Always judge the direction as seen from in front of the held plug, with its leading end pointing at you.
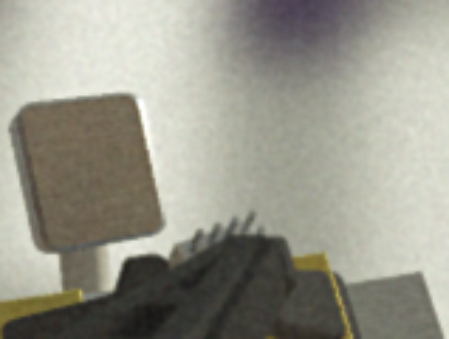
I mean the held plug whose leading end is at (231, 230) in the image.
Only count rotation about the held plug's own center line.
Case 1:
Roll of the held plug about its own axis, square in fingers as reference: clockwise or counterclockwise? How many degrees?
counterclockwise, 12 degrees
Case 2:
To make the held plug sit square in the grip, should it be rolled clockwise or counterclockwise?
clockwise
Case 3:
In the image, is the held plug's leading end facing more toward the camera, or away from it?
toward
